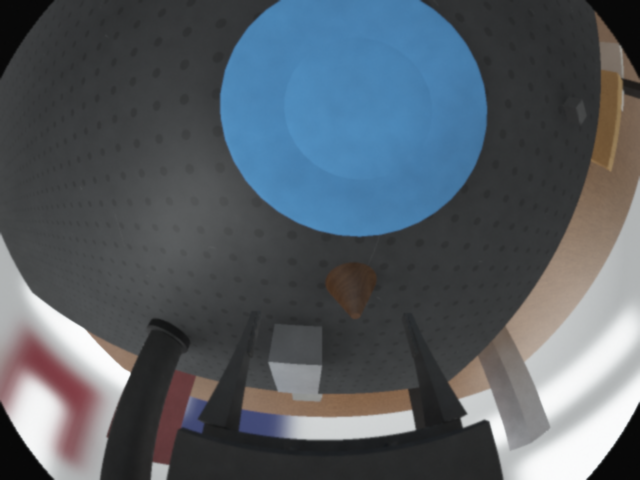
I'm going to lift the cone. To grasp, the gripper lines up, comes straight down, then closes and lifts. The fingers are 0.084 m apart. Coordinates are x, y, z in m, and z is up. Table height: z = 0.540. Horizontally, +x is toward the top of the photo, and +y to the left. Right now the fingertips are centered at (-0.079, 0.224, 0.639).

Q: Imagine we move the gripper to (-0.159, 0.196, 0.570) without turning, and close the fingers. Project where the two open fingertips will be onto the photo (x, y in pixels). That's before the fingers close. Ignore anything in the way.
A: (314, 310) and (392, 310)

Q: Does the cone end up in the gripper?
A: No.

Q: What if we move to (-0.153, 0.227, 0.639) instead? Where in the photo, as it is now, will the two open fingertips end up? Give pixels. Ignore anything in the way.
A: (274, 366) and (374, 368)

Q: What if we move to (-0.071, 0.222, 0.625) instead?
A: (265, 287) and (402, 290)

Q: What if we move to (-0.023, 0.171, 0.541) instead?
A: (343, 169) and (436, 178)

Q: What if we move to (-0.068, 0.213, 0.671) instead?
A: (266, 354) and (441, 348)
